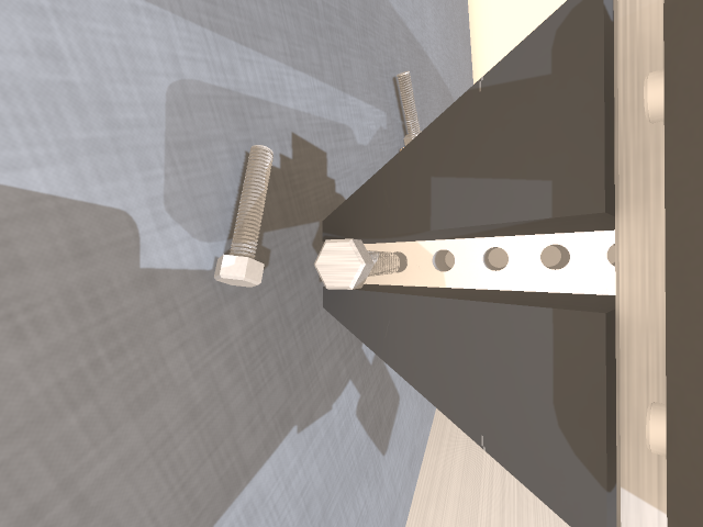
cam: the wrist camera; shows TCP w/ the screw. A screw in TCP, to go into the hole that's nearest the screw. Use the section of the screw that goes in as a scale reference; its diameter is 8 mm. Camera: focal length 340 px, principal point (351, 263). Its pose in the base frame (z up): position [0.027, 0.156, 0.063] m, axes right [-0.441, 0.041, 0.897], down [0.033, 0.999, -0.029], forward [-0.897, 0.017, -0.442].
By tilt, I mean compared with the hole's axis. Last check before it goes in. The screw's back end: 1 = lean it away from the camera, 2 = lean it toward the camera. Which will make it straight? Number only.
1
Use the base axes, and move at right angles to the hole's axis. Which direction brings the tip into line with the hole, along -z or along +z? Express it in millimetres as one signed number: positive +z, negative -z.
-1
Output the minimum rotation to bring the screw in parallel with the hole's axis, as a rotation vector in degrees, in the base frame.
[0, 2, 1]
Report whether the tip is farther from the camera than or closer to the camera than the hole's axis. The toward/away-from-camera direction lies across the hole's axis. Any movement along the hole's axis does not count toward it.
Closer
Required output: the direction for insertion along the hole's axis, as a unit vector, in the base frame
[-1.00, 0.00, 0.00]
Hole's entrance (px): (397, 262)
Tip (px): (389, 262)
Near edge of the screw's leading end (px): (400, 261)
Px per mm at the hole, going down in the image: 2.5
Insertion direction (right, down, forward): [0.44, -0.03, 0.90]
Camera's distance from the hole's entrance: 13.4 cm
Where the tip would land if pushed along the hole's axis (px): (399, 261)
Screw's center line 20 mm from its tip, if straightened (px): (367, 264)
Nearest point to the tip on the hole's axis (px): (387, 263)
